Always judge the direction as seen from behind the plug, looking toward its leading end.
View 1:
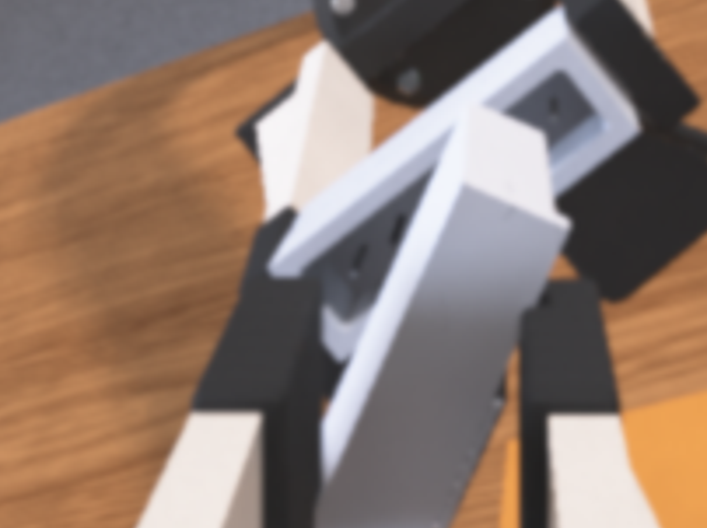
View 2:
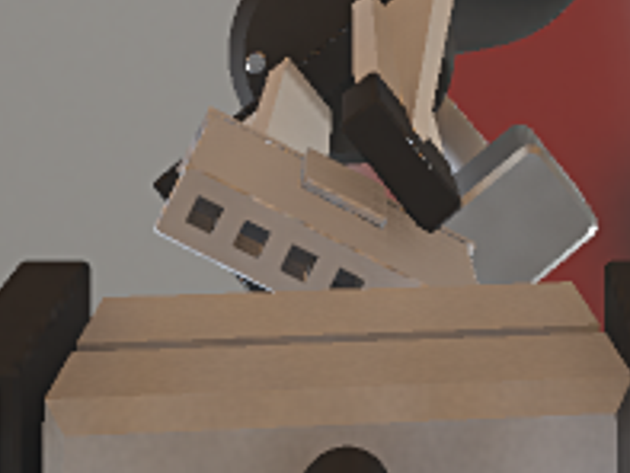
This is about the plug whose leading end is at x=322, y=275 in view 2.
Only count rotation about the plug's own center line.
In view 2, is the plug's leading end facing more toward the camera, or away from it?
Toward
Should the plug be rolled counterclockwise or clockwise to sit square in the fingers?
Counterclockwise
